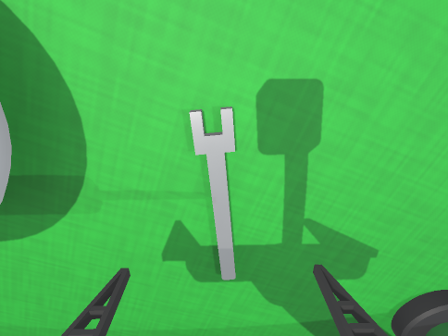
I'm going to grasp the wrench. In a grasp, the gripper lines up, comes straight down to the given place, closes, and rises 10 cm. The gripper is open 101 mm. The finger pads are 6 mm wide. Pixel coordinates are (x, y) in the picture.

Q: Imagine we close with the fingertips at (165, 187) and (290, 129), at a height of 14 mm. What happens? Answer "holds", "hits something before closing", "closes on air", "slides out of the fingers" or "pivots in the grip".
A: closes on air
